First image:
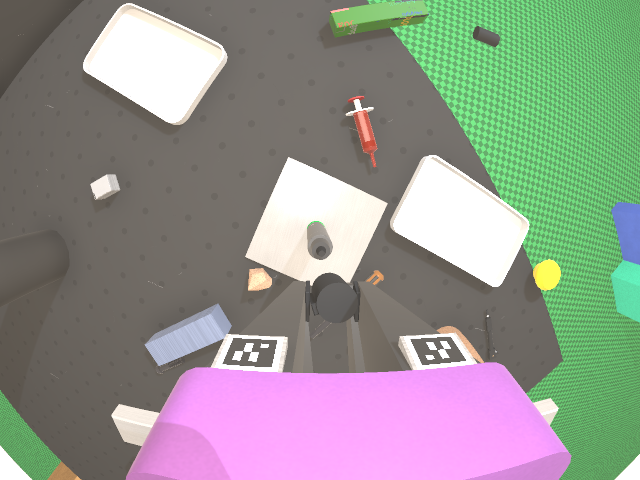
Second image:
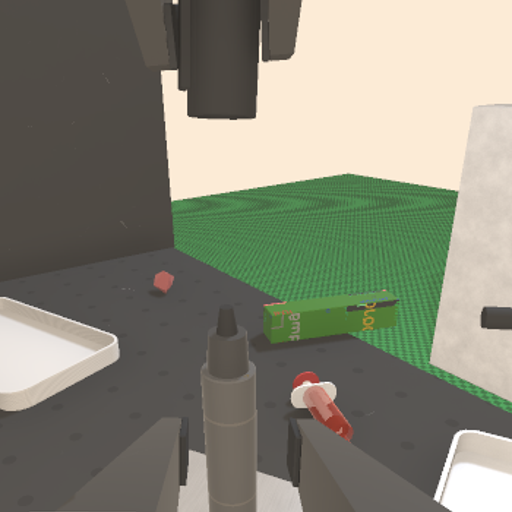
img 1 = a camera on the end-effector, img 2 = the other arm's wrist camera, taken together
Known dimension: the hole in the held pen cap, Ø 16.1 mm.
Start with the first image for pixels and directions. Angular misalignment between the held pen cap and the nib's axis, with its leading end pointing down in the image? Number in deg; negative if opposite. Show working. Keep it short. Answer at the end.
Leading end at (328, 289)
30 mm back along its center line: (336, 302)
If it were straight, that would be at (333, 309)
The difference has a component of 7.3 px up in the image
At about 1.97 px/mm, that's 7.3 / 1.97 = 3.7 mm
Its tail end leans asin(3.7 / 30) = 7° that way, so its leading end points down in the image
=> 7
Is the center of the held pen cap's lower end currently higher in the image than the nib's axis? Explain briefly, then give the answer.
Leading end at (328, 289), nib at (321, 253)
Gap along the axis ≈ 60.9 mm
Pushed straight on, it lands at (323, 263)
Its miss has a component of 10.0 px down in the image
Scale that way ≈ 1.32 px/mm
Offset = 10.0 / 1.32 = 7.6 mm
=> No
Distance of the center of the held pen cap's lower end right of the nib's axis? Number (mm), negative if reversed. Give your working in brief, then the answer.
Leading end at (328, 289), nib at (321, 253)
Gap along the axis ≈ 60.9 mm
Pushed straight on, it lands at (323, 263)
Its miss has a component of 1.3 px right
Scale that way ≈ 1.35 px/mm
Offset = 1.3 / 1.35 = 1.0 mm
=> 1.0
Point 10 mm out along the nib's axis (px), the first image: (322, 256)
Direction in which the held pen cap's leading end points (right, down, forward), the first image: [-0.10, -0.04, 0.99]
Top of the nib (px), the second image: (226, 306)
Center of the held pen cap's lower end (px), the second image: (221, 117)
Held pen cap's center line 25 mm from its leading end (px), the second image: (224, 13)
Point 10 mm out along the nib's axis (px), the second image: (225, 279)
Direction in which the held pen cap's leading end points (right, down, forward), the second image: [-0.02, 0.94, 0.35]
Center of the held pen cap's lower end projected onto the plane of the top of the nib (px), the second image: (228, 315)
